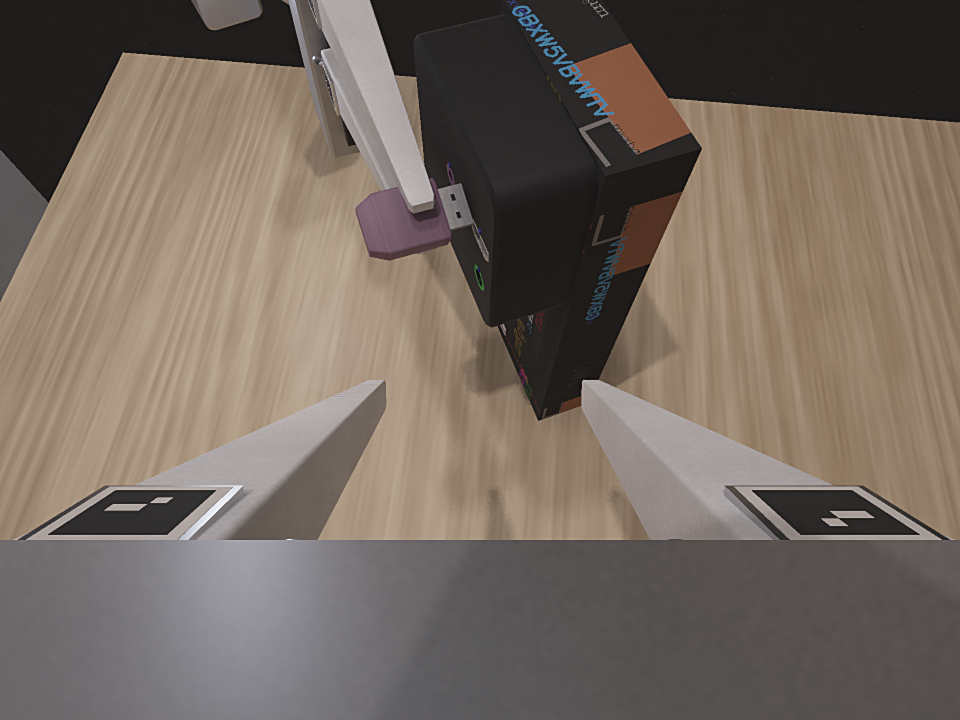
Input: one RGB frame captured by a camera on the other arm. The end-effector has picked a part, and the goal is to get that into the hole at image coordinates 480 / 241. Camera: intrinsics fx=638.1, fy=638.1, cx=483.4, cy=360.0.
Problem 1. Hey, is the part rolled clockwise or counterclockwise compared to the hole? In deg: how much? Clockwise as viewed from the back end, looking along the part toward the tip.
23.8° clockwise
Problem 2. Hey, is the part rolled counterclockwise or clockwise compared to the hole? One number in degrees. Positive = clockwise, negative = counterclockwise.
23.8
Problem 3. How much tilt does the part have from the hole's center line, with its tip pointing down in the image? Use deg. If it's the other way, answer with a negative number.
0.9
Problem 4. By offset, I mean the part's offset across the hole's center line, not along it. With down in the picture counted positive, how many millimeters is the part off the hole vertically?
-12.8 mm
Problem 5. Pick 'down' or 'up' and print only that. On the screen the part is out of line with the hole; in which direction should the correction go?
down
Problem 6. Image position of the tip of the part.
(466, 205)
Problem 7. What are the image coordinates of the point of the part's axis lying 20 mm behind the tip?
(410, 219)
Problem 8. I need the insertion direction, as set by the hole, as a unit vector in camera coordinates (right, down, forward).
[0.94, -0.31, 0.17]
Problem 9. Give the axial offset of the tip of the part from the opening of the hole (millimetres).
1.5
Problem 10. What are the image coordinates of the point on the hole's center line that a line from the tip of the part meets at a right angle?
(475, 242)
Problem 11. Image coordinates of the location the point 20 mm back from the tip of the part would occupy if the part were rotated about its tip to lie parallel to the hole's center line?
(410, 221)
